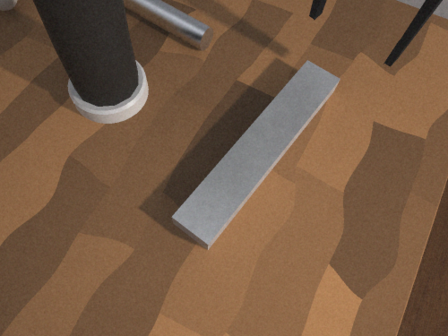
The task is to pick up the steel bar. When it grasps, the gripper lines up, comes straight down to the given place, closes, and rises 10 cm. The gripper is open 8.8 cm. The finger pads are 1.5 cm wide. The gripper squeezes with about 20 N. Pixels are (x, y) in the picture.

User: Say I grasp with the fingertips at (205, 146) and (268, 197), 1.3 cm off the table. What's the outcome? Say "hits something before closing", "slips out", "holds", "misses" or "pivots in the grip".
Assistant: pivots in the grip
